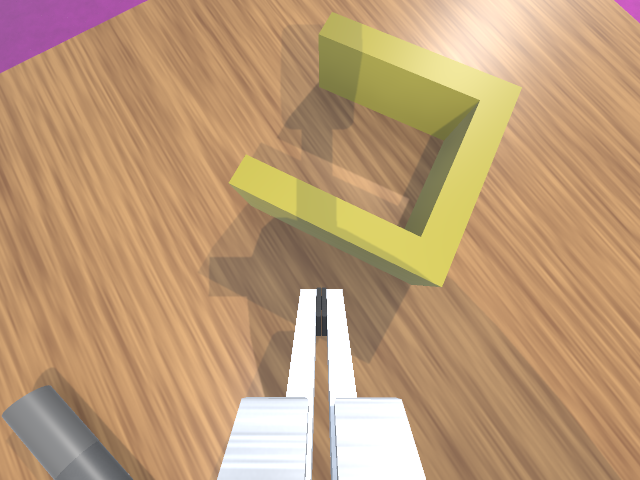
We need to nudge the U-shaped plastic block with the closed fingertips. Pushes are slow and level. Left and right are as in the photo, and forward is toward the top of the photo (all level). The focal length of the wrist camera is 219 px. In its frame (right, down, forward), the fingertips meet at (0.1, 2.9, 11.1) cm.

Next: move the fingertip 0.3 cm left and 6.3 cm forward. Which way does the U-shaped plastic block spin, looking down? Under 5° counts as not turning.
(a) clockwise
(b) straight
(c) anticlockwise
a

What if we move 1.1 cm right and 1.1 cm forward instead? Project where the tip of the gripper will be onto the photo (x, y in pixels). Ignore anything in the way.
(343, 275)

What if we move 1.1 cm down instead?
(321, 295)

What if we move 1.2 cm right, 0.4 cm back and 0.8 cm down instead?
(344, 303)

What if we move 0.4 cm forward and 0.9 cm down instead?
(321, 288)
